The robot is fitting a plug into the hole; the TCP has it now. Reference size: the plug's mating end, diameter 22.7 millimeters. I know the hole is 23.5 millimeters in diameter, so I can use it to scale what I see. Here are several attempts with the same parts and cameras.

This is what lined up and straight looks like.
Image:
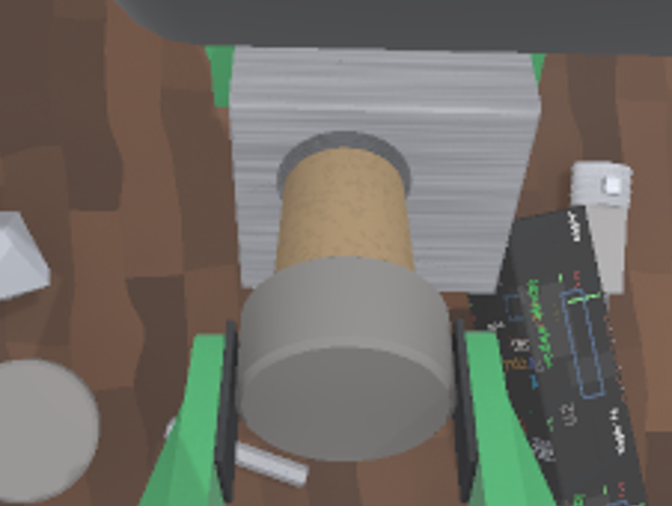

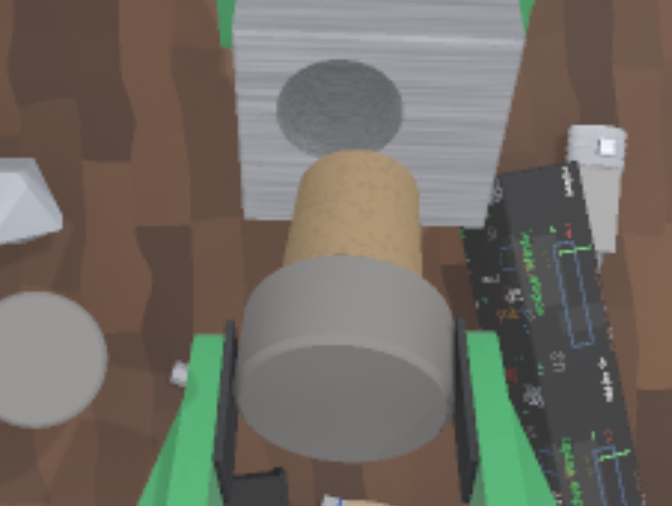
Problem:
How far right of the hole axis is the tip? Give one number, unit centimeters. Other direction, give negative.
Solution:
0.35
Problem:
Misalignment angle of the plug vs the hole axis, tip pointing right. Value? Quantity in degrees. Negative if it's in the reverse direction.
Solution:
3
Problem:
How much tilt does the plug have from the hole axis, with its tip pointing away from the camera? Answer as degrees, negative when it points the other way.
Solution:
1

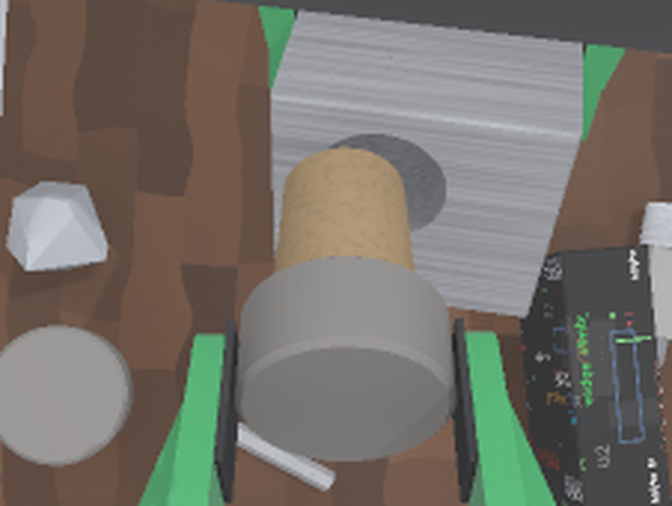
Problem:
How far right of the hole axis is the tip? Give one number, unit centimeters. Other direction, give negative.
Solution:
-0.57
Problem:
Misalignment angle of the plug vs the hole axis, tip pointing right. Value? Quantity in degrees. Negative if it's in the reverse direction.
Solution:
-9
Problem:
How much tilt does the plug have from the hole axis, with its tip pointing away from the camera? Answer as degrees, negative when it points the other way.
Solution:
0

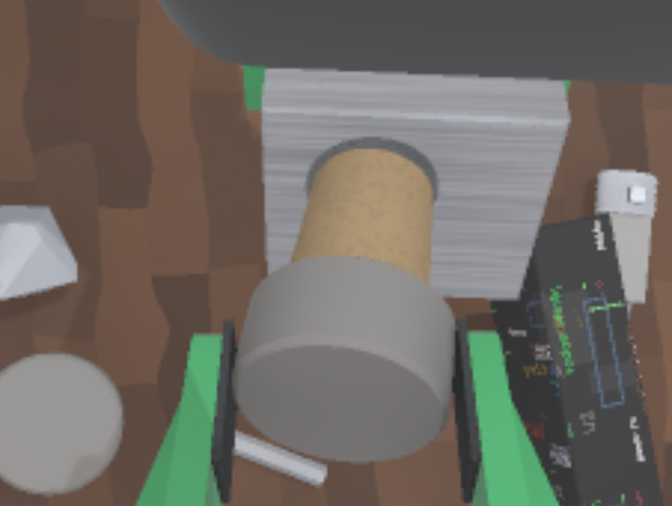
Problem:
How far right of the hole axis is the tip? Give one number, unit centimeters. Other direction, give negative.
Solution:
0.02
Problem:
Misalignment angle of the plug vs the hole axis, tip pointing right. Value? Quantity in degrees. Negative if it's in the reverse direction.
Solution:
6

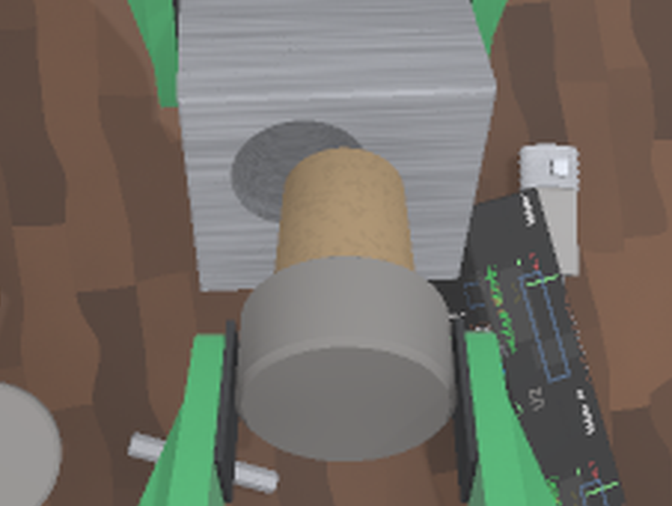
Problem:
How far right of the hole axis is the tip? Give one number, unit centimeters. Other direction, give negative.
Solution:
0.70
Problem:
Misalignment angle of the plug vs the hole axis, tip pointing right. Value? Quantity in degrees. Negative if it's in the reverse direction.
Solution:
5
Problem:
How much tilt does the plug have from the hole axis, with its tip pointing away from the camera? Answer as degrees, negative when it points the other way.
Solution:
0
